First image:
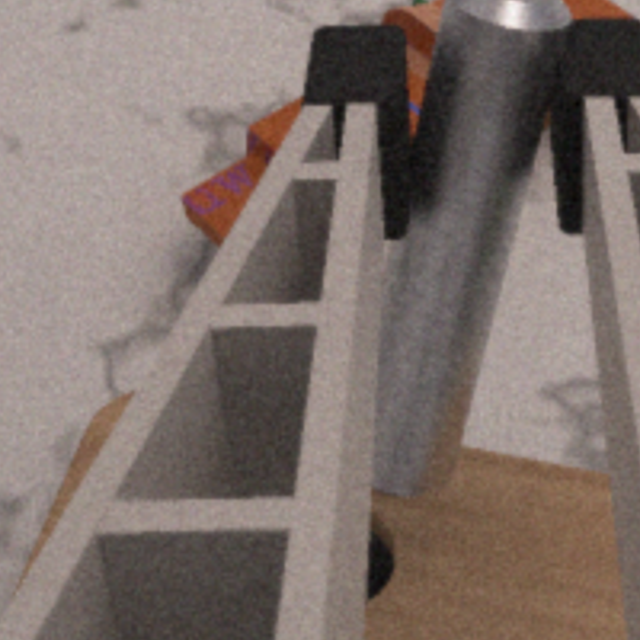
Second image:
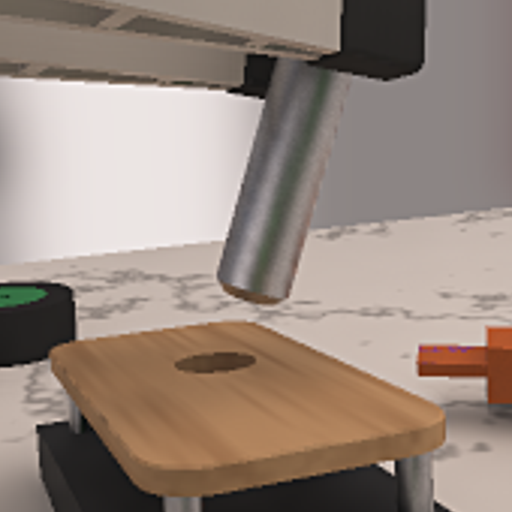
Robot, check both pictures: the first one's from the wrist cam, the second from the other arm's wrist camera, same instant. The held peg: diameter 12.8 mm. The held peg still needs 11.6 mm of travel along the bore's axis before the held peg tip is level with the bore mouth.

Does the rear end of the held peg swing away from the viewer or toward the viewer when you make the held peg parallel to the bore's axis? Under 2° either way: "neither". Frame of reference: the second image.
neither
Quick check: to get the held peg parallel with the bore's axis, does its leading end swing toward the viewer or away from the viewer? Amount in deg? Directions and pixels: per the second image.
1° away
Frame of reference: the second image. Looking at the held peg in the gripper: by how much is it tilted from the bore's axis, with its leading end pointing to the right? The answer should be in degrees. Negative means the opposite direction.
-19
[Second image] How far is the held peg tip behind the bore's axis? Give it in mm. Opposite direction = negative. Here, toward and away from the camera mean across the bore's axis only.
-4
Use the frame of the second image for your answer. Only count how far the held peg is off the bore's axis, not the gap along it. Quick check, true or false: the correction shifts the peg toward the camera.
False
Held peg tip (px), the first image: (395, 473)
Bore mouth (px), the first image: (335, 555)
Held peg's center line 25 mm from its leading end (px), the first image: (440, 289)
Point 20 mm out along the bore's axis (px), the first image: (337, 455)
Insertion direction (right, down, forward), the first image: [-0.06, 0.74, 0.67]
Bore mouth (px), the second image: (215, 362)
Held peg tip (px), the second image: (249, 298)
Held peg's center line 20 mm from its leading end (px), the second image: (281, 183)
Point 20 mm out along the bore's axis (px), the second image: (207, 248)
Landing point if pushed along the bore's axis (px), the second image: (253, 365)
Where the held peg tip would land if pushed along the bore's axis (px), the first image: (392, 528)
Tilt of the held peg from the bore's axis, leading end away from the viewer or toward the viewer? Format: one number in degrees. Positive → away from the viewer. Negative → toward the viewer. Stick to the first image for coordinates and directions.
-18
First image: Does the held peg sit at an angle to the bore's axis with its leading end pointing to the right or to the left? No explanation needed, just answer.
Left
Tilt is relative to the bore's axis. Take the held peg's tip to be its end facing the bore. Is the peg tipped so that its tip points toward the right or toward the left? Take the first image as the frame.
Its tip points toward the left.
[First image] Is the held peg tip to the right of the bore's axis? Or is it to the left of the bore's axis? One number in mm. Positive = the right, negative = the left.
7
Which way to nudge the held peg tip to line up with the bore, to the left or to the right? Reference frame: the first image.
Left
